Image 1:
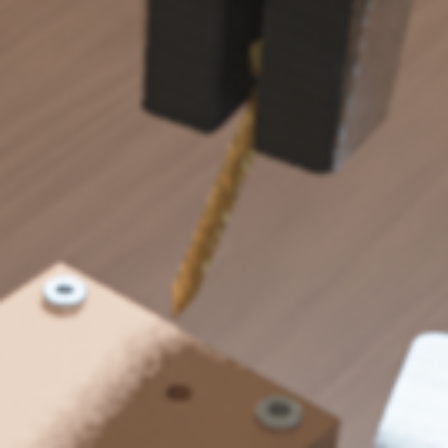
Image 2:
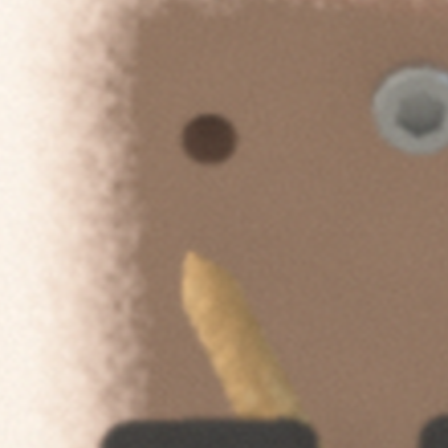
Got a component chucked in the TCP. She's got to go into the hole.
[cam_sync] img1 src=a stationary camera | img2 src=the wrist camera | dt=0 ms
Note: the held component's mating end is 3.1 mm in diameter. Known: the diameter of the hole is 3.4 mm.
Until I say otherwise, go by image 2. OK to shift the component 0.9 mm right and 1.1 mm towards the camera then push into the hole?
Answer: Not yet. Swing the component's tail end 14° left and 3° away from the camera, pivoting on its leading end. Then make that move, and guide it straight in.
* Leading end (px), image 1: [174, 317]
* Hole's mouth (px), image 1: [179, 392]
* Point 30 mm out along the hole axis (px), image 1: [195, 192]
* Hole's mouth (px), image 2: [209, 139]
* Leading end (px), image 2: [191, 255]
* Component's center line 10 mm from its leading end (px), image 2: [234, 340]
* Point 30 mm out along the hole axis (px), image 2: [204, 415]
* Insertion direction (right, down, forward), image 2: [0.03, -0.27, 0.96]
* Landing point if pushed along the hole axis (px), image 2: [194, 156]
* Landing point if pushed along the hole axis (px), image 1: [168, 394]
